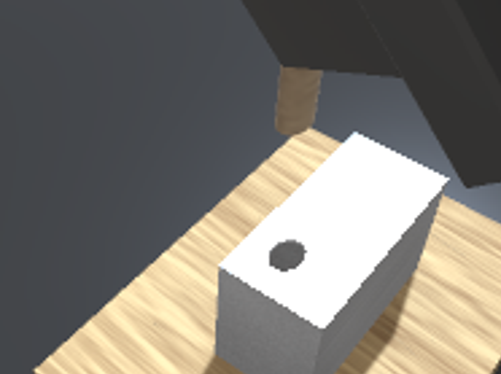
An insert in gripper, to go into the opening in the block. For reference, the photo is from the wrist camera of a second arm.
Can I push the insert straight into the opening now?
No. Tilt the insert's top 4° farther from the camera, pivoting on its tip. Shift the insert 2.3 mm right and 4.0 mm farther from the camera. Then push it straight in.

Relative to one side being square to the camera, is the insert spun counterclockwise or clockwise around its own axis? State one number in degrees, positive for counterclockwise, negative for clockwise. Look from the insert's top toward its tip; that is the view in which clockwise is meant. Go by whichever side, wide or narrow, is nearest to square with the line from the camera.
-29

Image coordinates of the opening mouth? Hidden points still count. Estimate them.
(287, 255)

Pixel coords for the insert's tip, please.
(294, 120)

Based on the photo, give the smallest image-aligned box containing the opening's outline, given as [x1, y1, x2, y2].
[268, 240, 304, 270]

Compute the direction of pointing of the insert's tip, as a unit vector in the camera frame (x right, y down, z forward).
[-0.05, 0.61, 0.79]

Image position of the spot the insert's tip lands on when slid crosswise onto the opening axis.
(309, 108)

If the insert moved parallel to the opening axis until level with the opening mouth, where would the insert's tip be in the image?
(274, 267)
